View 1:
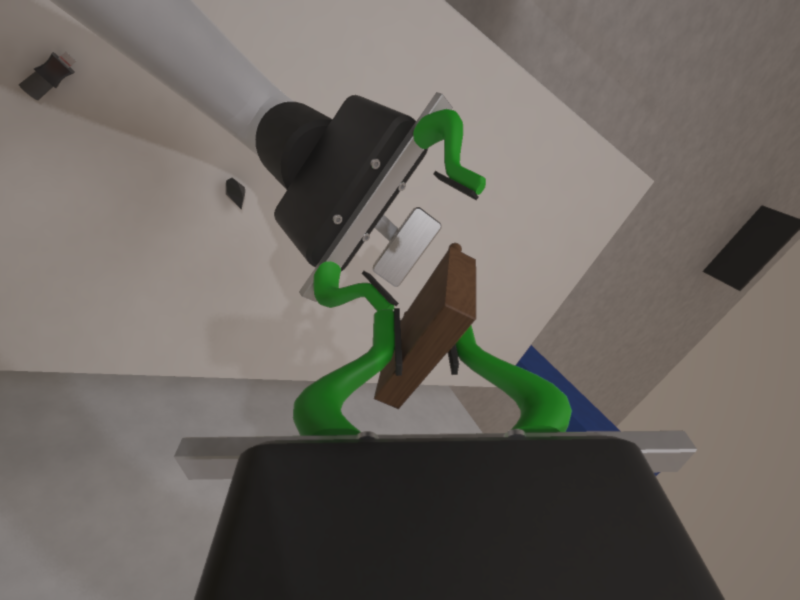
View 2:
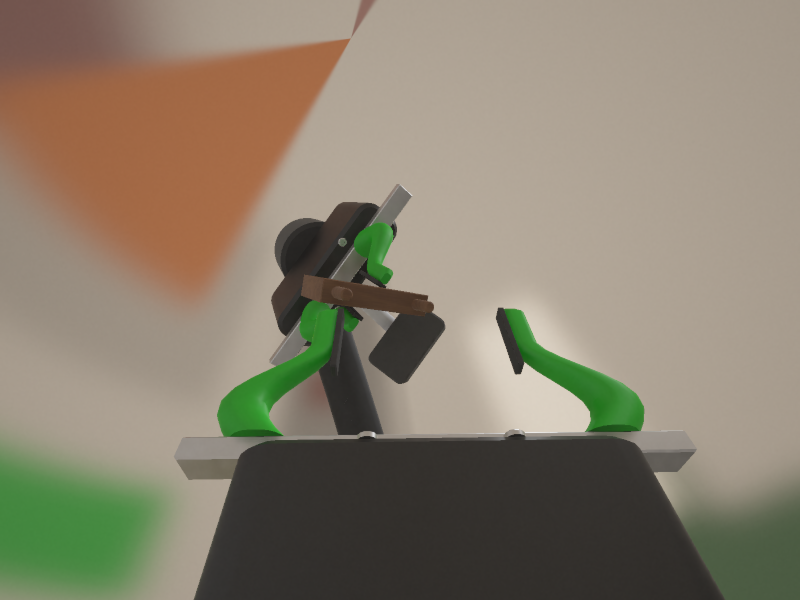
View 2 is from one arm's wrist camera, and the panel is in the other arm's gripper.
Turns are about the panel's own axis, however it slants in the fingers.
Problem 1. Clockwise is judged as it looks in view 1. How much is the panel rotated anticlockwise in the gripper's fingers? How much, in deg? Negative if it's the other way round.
-24.7
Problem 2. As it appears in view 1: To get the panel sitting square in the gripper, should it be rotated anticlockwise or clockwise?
Anticlockwise
